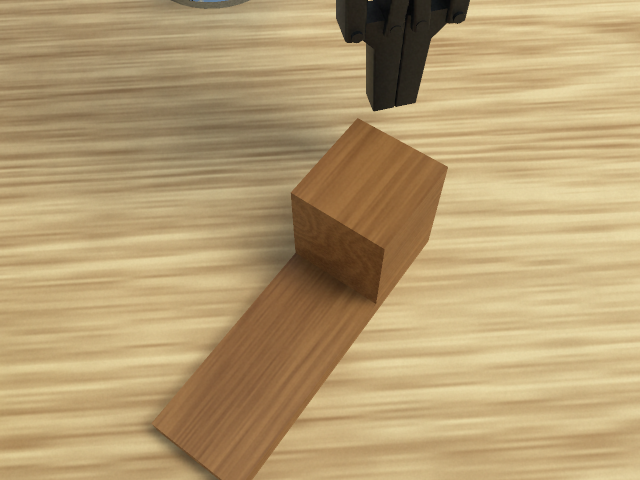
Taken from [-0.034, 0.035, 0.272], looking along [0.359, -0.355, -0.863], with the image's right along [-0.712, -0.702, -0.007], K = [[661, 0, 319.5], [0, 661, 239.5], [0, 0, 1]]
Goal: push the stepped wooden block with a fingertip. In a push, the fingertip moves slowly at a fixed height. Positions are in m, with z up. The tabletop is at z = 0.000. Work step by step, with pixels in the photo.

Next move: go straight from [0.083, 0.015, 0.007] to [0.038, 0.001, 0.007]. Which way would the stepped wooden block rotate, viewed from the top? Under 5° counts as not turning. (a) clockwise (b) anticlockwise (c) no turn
Center of mass: [340, 258]
Path: [158, 359] to [255, 410]
Looking along the push, its line passes 0.071 m right of the center of mass.
Pushing on the right turns it counterclockwise.
Answer: b
